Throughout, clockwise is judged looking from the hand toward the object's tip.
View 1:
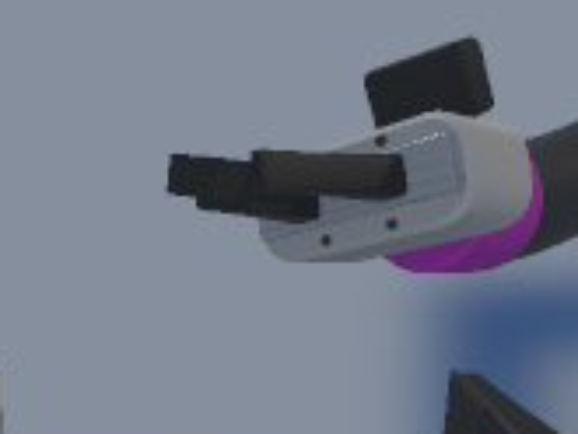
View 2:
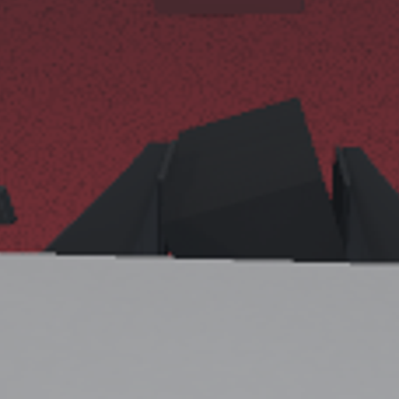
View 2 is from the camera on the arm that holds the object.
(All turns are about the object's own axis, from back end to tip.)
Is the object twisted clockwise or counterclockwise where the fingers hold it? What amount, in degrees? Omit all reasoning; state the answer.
Counterclockwise, 18°
